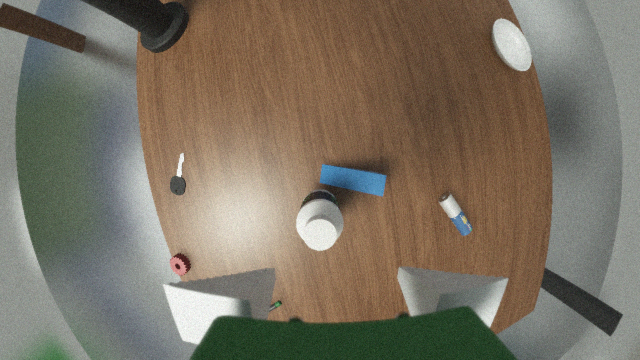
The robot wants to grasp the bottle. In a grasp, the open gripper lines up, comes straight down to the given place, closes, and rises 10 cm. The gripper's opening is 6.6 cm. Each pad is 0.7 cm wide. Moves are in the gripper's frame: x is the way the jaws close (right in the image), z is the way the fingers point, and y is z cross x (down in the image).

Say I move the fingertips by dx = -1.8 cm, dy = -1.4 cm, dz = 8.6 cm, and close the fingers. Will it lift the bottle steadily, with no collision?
No.
